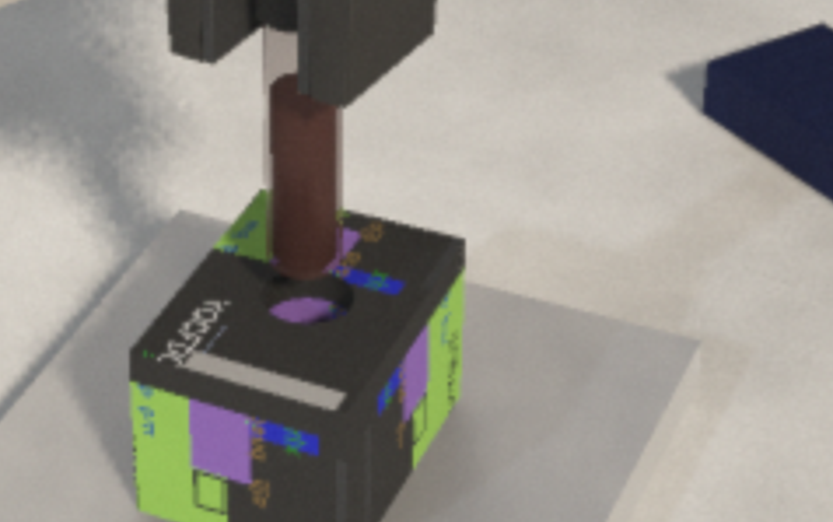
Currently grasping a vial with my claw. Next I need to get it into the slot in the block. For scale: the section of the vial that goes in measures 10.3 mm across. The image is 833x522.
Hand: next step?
It's lined up and straight, so slide it straight in.
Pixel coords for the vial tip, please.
(304, 260)
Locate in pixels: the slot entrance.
(307, 295)
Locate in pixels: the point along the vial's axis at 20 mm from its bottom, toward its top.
(303, 136)
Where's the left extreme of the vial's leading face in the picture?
(270, 260)
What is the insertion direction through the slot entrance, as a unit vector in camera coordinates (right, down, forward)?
[0.11, 0.86, 0.51]
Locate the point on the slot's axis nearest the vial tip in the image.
(307, 259)
